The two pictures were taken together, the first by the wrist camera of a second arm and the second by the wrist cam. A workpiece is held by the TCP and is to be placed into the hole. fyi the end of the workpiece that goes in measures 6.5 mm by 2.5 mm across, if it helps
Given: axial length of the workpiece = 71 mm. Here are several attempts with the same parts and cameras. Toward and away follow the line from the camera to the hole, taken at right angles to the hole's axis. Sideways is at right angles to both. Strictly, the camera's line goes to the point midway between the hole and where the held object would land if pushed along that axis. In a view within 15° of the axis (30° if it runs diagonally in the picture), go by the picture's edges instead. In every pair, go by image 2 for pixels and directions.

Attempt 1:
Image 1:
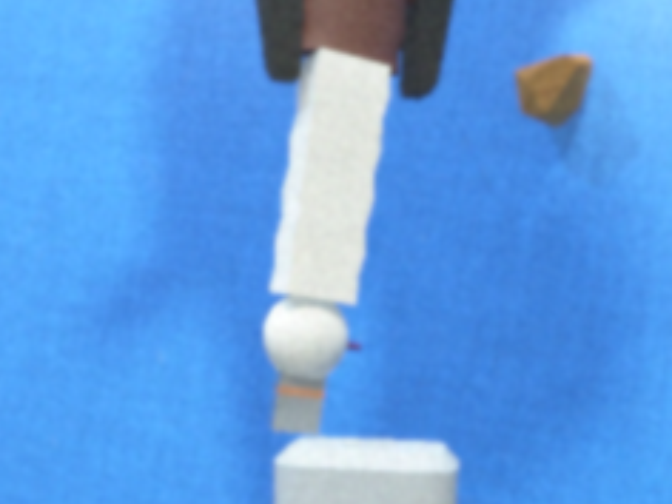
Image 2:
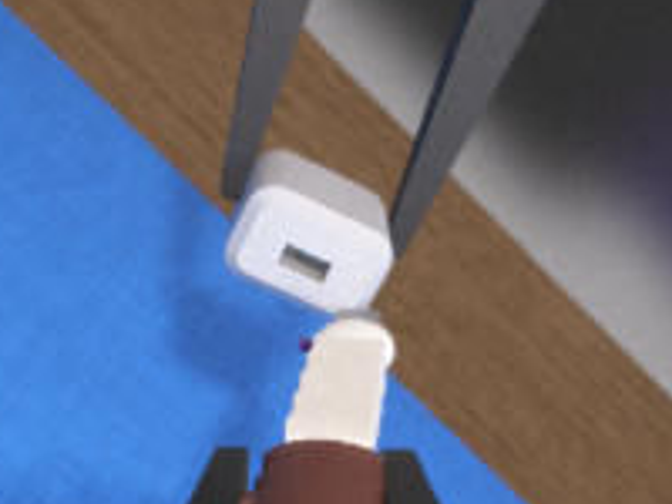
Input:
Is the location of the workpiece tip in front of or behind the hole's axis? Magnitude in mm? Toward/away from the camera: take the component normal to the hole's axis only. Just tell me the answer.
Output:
Behind, 8.3 mm
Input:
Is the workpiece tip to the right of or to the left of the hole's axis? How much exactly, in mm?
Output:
Right, 8.2 mm
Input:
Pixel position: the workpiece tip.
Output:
[360, 316]
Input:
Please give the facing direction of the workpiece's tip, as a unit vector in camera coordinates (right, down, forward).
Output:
[0.13, -0.37, 0.92]
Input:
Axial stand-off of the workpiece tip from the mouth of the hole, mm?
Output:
0.9 mm

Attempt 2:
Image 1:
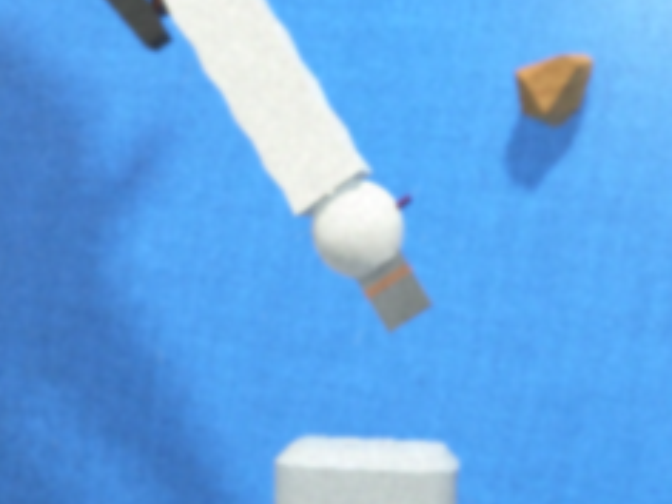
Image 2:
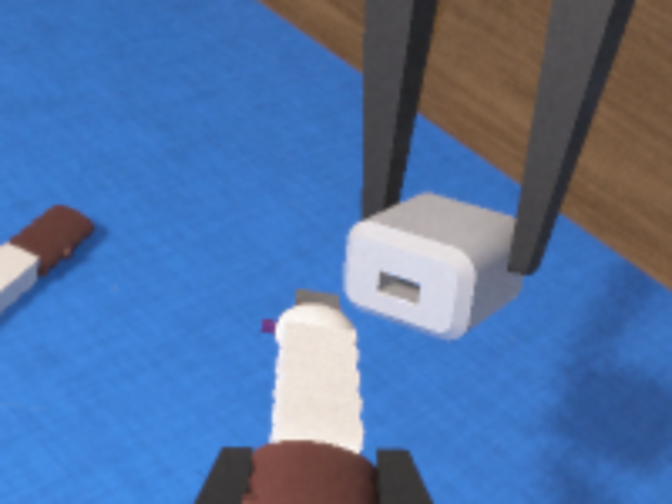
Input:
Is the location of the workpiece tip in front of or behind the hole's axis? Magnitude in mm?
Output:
Behind, 2.2 mm
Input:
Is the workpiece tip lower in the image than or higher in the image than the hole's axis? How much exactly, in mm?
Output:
Higher, 4.7 mm
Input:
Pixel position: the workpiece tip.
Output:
[316, 298]
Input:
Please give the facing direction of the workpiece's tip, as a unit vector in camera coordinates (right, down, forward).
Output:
[0.02, -0.43, 0.90]
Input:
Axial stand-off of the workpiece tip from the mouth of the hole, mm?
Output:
16.4 mm

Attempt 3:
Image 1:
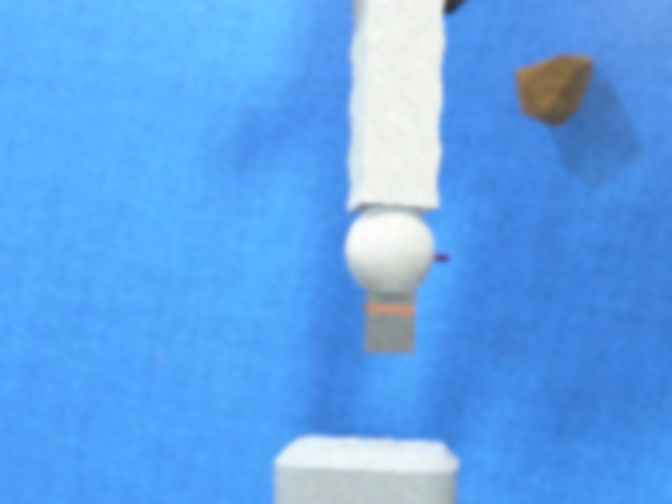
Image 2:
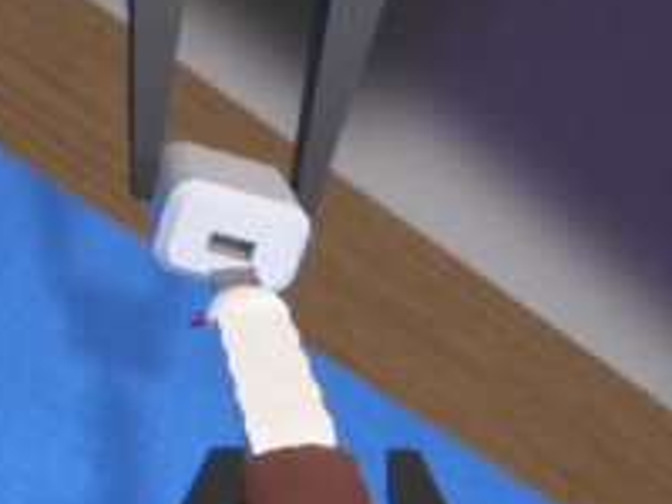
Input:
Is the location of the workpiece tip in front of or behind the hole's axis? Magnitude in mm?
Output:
In front, 1.3 mm
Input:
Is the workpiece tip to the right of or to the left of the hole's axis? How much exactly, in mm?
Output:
Left, 1.2 mm
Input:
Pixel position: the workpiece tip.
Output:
[232, 274]
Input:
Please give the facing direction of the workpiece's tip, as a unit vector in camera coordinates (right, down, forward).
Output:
[-0.19, -0.51, 0.84]
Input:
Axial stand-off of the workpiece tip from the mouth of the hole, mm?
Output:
11.9 mm

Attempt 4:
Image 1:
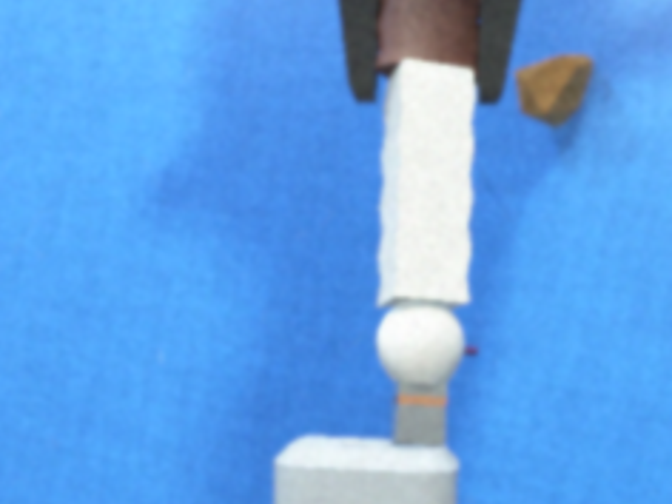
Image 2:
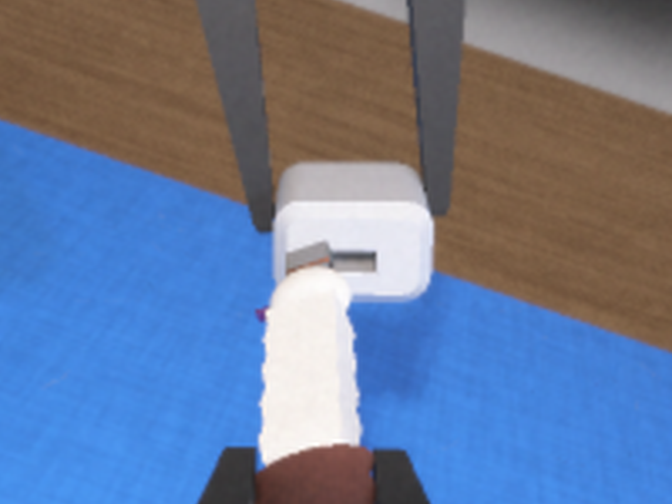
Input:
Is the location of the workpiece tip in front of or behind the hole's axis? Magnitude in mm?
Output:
In front, 1.8 mm
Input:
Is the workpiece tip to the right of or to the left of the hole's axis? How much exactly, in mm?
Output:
Left, 6.1 mm
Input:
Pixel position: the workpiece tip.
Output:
[309, 253]
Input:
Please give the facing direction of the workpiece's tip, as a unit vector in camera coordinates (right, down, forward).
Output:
[0.00, -0.58, 0.82]
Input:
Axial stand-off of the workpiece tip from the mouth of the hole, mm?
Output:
0.5 mm
